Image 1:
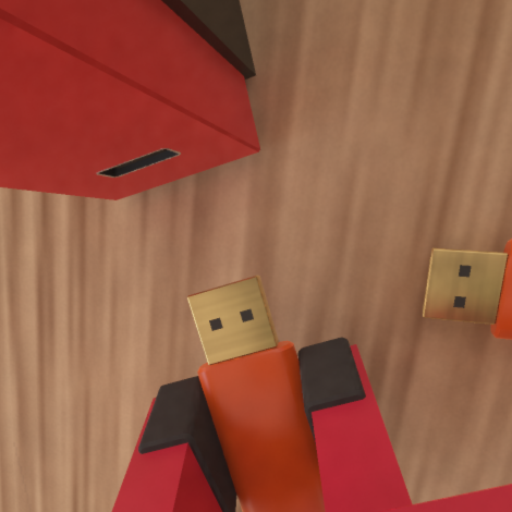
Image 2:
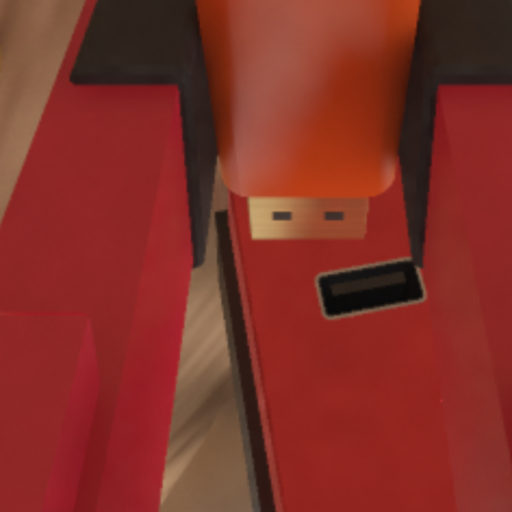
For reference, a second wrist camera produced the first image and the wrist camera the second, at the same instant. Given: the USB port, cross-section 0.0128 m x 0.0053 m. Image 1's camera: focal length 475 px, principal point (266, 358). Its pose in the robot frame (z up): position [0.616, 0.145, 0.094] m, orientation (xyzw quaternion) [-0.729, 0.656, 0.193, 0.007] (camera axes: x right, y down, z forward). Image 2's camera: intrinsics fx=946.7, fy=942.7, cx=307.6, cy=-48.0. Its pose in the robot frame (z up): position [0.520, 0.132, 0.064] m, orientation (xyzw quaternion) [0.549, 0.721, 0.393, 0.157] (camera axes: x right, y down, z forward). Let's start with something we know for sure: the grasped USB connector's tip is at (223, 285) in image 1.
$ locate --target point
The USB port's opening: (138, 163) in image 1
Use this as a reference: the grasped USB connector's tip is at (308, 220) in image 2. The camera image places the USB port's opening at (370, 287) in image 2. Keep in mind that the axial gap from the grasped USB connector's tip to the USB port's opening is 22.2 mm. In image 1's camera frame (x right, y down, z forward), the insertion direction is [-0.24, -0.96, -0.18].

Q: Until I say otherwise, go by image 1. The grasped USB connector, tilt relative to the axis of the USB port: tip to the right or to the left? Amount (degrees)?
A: Left, 3 deg
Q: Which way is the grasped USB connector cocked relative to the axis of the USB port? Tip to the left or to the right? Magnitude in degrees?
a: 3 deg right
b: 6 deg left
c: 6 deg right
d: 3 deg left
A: d
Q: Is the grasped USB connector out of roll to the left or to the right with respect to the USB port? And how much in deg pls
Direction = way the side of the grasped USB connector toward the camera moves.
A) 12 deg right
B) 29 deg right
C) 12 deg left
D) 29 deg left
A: A
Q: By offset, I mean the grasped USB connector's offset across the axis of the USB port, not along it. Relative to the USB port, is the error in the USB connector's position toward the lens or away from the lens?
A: Toward the lens
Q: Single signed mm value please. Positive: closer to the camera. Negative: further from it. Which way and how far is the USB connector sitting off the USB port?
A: 3.8
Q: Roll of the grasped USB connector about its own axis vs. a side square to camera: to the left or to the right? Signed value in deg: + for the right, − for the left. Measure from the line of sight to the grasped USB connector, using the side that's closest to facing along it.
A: -11
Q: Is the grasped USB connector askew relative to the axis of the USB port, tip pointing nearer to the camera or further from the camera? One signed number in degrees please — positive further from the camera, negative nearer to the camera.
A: 1
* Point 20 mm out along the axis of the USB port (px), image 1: (171, 284)
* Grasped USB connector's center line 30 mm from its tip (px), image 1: (274, 451)
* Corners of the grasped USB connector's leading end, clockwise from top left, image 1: (186, 296), (256, 275), (259, 274), (193, 294)
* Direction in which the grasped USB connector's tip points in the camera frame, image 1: [-0.28, -0.95, -0.16]
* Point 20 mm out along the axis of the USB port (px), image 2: (388, 216)
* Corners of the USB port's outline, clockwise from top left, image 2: (317, 276), (413, 259), (425, 298), (326, 317)
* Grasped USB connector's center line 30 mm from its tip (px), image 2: (308, 60)
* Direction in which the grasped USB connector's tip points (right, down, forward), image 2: [0.00, 0.66, 0.75]
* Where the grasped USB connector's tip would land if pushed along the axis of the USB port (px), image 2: (299, 300)
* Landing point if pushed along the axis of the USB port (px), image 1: (187, 145)
